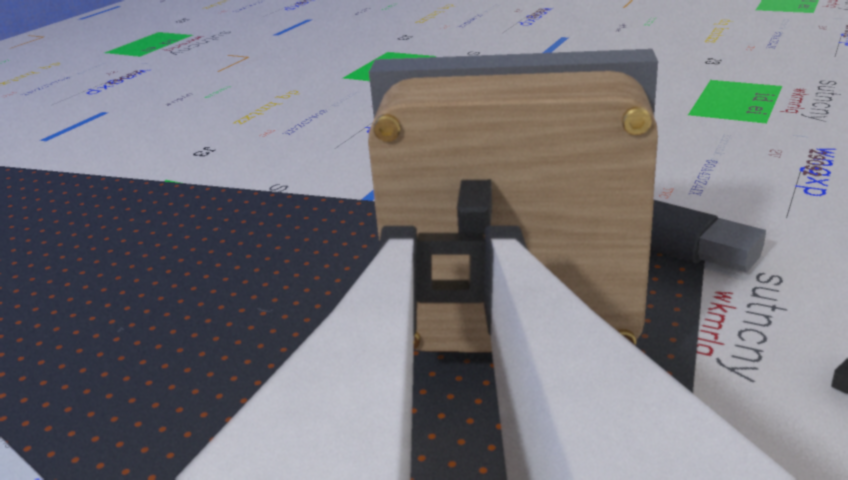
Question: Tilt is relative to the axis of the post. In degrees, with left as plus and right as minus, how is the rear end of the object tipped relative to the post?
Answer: -5°

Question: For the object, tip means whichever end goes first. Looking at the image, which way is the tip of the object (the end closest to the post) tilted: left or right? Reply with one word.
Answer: left

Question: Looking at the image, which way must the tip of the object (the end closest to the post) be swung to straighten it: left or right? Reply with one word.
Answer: right

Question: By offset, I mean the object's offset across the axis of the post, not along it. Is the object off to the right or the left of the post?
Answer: It's off to the left.

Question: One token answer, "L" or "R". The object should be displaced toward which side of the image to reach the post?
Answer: R

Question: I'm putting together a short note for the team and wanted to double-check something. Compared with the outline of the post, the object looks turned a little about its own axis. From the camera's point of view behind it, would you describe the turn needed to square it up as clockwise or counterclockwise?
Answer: Counterclockwise

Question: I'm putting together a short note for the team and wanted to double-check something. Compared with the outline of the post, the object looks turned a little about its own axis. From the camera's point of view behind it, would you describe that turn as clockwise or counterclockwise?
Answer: Clockwise

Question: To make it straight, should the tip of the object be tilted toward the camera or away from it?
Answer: The tip should be tilted 10° toward the camera.

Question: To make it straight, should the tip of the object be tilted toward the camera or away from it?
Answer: The tip should be tilted 10° toward the camera.

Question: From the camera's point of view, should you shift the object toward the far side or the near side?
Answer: The near side
